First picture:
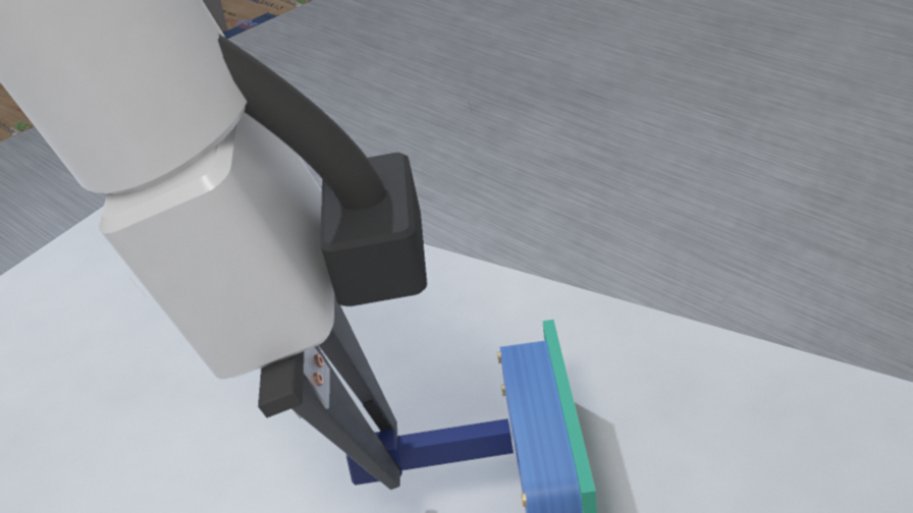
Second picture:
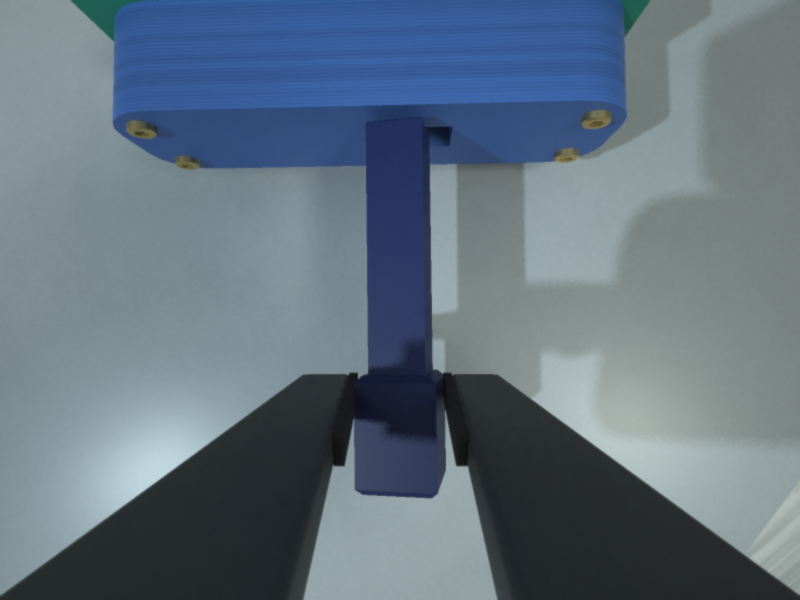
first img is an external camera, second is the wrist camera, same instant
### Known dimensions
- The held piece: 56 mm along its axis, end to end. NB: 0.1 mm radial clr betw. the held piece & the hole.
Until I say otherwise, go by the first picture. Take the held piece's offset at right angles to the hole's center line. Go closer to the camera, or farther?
Farther.

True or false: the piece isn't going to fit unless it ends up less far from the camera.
False

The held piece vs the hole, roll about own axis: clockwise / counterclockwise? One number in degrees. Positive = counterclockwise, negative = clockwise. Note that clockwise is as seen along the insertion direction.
+9

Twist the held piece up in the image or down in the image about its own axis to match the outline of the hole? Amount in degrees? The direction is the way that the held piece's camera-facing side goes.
Down, 9 degrees

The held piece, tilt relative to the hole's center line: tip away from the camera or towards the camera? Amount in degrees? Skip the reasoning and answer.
0 degrees

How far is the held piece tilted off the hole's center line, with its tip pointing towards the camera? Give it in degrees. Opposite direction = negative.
0

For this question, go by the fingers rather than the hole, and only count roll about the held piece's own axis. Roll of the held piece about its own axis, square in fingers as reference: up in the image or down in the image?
Up

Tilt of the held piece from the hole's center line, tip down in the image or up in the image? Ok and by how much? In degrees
Up, 1 degree
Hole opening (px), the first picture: (517, 458)
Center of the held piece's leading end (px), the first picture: (511, 435)
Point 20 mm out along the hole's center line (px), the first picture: (460, 466)
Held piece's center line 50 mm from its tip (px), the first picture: (367, 458)
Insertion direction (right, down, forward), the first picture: [0.99, -0.14, 0.00]
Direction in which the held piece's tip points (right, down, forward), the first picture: [0.99, -0.15, 0.00]
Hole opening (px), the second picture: (425, 137)
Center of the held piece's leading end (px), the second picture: (398, 129)
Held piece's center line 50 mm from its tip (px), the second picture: (402, 444)
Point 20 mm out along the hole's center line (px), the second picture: (426, 252)
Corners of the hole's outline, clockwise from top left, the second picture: (398, 127), (452, 126), (449, 146), (400, 147)
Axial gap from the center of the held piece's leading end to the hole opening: 1.2 mm
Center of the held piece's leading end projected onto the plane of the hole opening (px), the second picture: (398, 121)
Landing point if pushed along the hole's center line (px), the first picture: (514, 435)
